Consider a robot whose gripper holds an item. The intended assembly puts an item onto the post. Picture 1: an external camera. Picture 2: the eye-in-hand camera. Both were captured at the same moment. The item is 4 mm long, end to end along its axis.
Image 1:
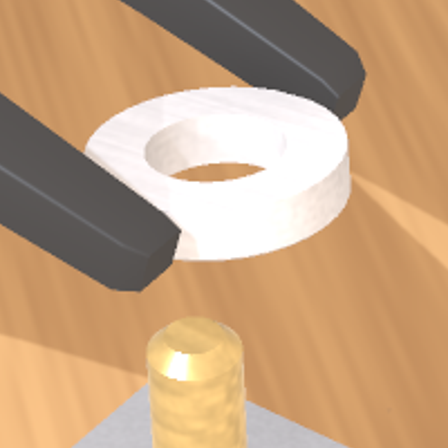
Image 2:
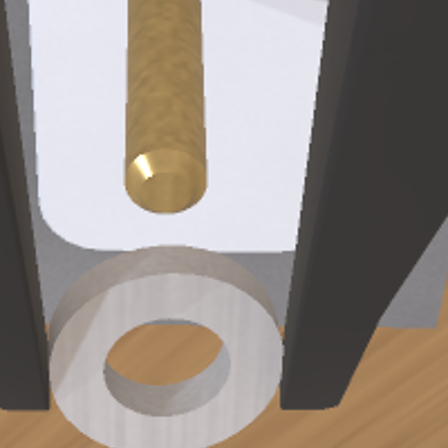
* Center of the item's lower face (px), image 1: (219, 196)
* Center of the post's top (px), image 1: (193, 335)
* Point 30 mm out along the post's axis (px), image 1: (175, 17)
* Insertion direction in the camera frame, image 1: [0.04, 0.85, 0.53]
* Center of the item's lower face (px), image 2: (162, 337)
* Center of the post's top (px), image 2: (166, 192)
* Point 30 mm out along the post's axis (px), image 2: (167, 438)
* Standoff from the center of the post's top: 15 mm
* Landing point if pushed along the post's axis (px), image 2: (162, 222)
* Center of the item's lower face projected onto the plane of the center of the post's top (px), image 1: (227, 353)

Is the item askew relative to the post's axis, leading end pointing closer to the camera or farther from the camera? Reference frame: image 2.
Farther

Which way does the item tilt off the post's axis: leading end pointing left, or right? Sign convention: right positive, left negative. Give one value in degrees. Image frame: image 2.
-5

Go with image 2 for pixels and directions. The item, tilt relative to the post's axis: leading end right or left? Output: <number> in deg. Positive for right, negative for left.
-5

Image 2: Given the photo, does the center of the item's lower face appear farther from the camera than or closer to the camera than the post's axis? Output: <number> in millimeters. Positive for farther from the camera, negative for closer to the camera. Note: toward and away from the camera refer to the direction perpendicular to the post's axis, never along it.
+4

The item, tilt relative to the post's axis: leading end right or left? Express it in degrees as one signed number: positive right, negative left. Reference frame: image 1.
+2

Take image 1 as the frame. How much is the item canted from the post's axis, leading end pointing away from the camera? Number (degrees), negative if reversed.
-8

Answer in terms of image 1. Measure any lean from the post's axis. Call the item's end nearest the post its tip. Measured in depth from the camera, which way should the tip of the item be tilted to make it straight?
Away from the camera
